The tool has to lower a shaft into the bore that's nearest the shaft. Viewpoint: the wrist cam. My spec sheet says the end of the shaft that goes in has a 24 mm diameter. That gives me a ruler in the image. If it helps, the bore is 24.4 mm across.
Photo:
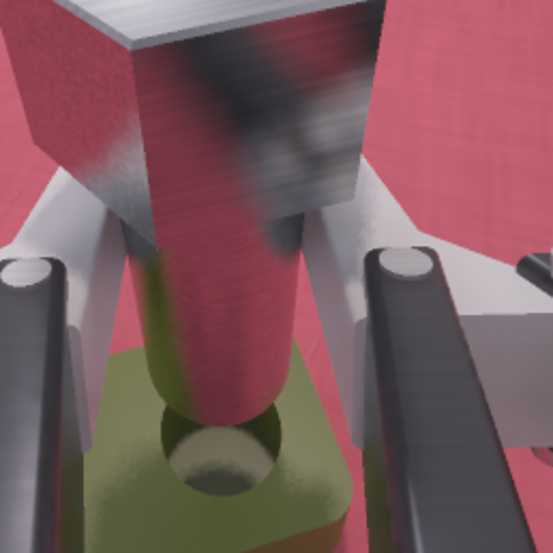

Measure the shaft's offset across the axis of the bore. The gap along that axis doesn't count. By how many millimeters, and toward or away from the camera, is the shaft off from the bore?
1 mm toward the camera.
